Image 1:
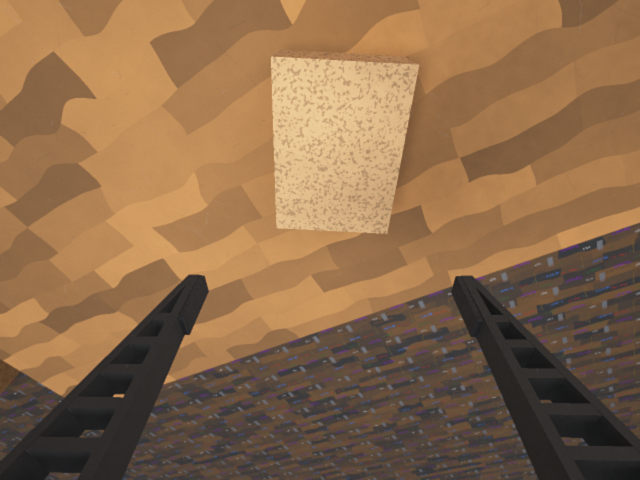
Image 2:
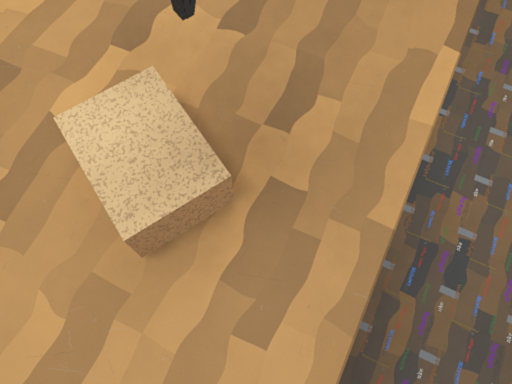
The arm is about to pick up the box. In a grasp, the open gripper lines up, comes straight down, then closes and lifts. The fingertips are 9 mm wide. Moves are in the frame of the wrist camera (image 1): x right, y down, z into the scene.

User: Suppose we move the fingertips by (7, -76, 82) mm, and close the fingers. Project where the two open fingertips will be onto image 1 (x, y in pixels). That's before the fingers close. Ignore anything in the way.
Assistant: (260, 153) and (413, 152)

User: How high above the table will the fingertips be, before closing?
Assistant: 42 mm

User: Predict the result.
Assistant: It's held firmly, and lifts cleanly.

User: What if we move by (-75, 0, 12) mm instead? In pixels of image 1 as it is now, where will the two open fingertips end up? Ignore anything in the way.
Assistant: (50, 279) and (273, 280)

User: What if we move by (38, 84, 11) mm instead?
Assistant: (299, 463) and (527, 467)

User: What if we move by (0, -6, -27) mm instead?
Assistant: (179, 275) and (486, 276)

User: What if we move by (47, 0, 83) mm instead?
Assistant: (319, 266) and (473, 267)

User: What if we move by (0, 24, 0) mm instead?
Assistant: (207, 339) and (452, 341)

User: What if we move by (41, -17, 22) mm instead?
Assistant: (306, 242) and (520, 242)

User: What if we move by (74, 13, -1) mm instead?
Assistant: (384, 313) and (634, 315)
